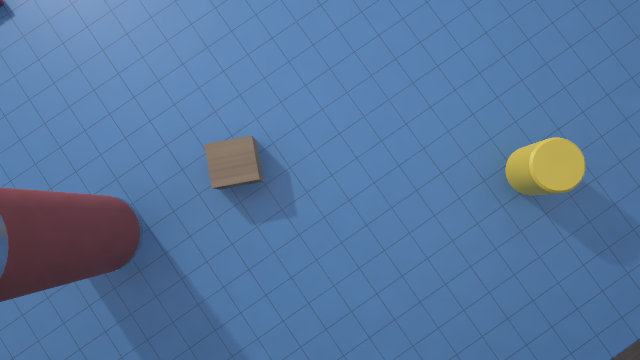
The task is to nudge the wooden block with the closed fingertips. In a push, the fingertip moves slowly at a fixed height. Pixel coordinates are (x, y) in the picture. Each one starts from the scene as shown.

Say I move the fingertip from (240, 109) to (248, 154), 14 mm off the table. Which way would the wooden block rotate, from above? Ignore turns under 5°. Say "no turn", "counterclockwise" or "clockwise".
clockwise

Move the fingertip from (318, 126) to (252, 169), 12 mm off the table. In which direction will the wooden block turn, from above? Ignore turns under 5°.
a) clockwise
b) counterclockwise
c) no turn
a

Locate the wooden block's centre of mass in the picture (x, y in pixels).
(235, 163)
